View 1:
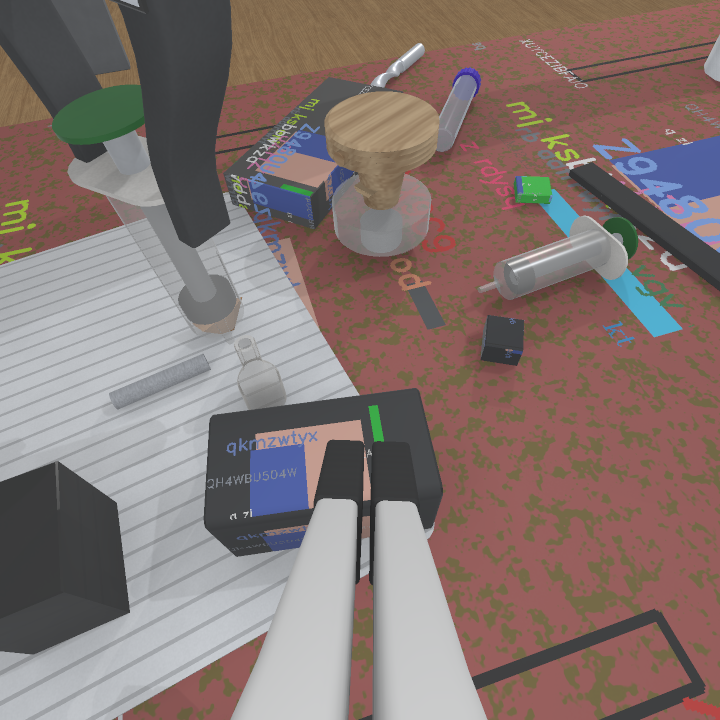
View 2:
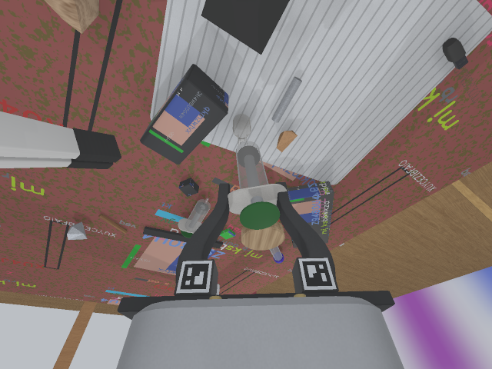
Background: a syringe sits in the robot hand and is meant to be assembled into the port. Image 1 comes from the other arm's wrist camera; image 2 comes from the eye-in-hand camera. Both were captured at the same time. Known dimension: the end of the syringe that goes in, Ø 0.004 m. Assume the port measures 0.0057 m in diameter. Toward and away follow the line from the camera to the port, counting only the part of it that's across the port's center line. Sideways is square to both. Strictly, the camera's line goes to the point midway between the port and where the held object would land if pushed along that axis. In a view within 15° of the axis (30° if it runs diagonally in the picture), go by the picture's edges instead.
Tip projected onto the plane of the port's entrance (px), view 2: (245, 140)
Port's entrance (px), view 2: (242, 144)
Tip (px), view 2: (245, 142)
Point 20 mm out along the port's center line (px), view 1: (232, 311)
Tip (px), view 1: (230, 341)
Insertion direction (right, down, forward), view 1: [0.04, 0.57, 0.82]
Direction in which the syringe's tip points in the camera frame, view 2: [-0.12, -0.66, 0.74]
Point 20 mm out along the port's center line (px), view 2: (243, 156)
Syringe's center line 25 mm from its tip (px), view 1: (208, 299)
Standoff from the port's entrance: 3 mm
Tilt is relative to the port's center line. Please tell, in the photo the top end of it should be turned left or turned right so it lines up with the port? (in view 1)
right
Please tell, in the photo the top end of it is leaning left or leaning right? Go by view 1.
left
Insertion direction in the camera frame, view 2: [-0.06, -0.69, 0.72]
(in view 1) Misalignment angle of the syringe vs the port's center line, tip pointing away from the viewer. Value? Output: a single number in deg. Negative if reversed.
-2
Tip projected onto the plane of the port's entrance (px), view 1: (232, 345)
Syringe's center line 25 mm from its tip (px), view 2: (248, 156)
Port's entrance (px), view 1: (244, 343)
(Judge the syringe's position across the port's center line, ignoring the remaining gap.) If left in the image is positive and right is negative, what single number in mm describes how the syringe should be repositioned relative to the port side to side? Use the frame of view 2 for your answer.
+3 mm
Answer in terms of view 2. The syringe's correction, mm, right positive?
-3 mm
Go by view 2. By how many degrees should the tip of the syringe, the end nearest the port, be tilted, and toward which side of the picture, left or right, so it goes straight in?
4° to the right
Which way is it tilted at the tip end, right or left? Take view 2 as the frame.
left
